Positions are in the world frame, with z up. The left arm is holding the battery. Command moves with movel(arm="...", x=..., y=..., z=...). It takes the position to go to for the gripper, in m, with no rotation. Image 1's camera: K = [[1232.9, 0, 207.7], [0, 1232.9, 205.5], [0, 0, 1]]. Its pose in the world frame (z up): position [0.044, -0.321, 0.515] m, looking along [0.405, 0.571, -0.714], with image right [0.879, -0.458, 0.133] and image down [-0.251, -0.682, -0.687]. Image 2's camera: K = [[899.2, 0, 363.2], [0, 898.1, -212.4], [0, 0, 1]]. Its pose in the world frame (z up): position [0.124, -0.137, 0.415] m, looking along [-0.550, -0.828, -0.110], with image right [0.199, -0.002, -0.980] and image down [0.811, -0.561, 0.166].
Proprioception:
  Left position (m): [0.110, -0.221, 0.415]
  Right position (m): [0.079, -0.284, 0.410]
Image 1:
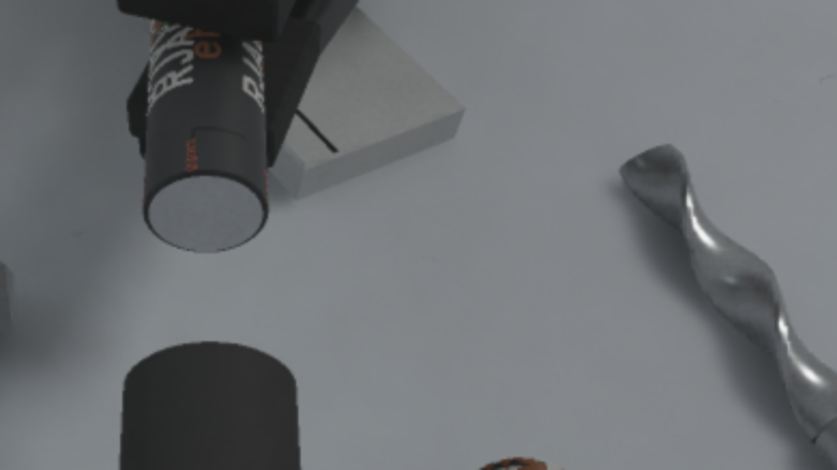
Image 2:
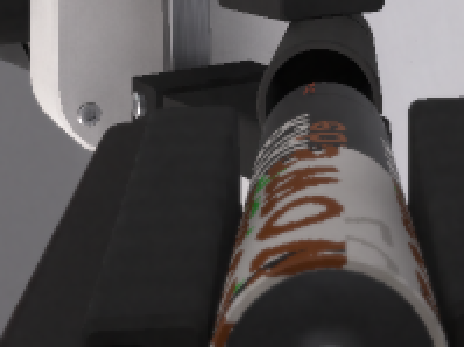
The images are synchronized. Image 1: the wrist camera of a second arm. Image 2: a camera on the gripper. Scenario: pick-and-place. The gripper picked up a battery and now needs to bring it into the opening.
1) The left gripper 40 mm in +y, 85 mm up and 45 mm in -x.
movel(arm="left", x=0.065, y=-0.181, z=0.500)
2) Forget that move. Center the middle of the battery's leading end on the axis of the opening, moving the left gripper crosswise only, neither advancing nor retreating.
movel(arm="left", x=0.110, y=-0.221, z=0.416)
